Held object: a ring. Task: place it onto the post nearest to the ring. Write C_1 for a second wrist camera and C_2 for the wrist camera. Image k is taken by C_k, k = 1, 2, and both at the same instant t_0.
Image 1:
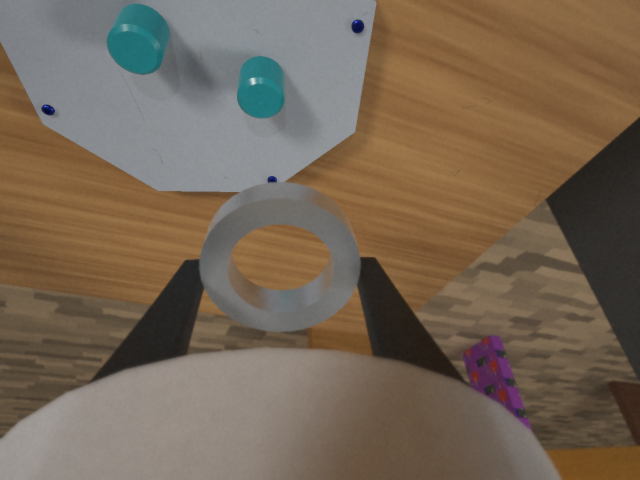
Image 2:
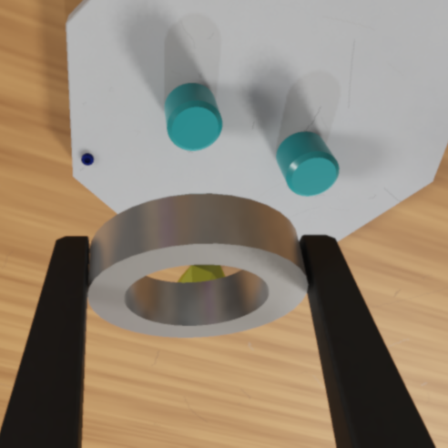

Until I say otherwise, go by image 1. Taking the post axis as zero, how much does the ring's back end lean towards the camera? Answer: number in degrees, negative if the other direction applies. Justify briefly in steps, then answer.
If it were straight, the ring would be seen about 53° from end-on
It's seen about 32° from end-on
Its back end leans 53 - 32 = 21° nearer to the camera, so its leading end points further from the camera
Answer: +21
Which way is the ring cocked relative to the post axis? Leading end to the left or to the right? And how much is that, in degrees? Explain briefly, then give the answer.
Leading end at [281, 250]
10 mm back along its center line: [281, 271]
If it were straight, that would be at [281, 281]
The difference has a component of 0.9 px to the left
At about 3.9 px/mm, that's 0.9 / 3.9 = 0.2 mm
Its back end leans asin(0.2 / 10) = 1° that way, so its leading end points to the right
Answer: right, 1°
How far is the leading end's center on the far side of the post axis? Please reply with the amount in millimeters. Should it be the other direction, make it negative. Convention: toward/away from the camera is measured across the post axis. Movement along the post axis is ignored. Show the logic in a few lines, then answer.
Image 1: leading end at [281, 250], post at [260, 101]
Image 2: leading end at [192, 252], post at [195, 128]
Let g be the gap along the axis, d the offset away from image 1's camera, and s the offset to the right in image 1
s ≈ 7.8 mm
In image 1 it looks 38.4 mm out along the axis: 0.56 g + 0.83 d - 0.04 s = 38.4
In image 2 it looks 23.5 mm out along the axis: 0.45 g - 0.84 d - 0.3 s = 23.5
Solving: g = 63.9 mm, d = 3.5 mm
Answer: +3.5
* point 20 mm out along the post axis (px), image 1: [258, 136]
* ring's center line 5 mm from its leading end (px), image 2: [194, 274]
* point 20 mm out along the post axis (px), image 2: [202, 161]
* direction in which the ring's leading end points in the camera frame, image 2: [0.00, -0.82, 0.57]
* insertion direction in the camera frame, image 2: [-0.01, -0.56, 0.83]
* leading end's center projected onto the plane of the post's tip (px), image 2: [170, 116]
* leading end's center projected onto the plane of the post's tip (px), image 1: [282, 111]
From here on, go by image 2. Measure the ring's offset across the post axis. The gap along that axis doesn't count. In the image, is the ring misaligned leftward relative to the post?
Yes
